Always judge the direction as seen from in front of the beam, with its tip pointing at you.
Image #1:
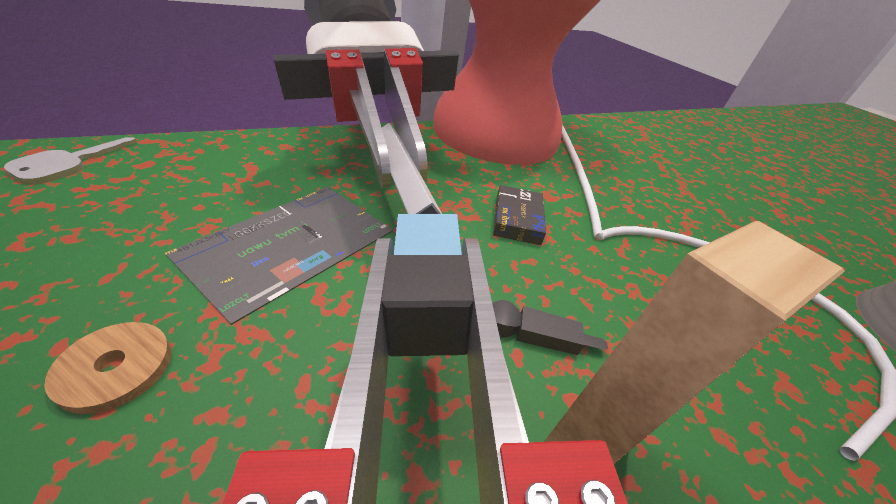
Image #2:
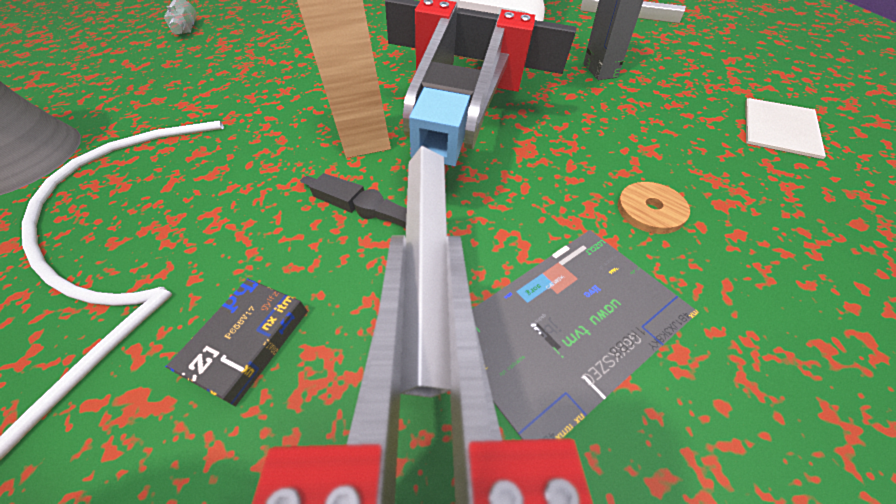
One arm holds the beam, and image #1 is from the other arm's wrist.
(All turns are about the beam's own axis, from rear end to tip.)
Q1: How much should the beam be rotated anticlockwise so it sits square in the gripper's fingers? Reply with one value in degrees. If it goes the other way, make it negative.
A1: -32
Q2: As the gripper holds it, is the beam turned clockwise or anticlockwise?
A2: Anticlockwise
